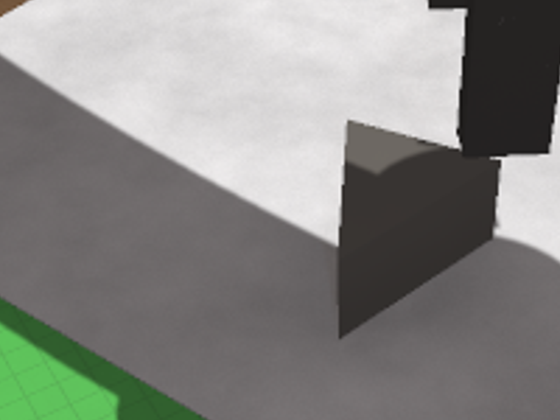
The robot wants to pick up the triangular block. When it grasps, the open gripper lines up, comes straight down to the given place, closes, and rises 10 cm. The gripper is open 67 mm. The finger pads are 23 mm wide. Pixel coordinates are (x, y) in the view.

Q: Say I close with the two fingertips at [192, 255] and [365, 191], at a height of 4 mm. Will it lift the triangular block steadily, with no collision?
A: No.
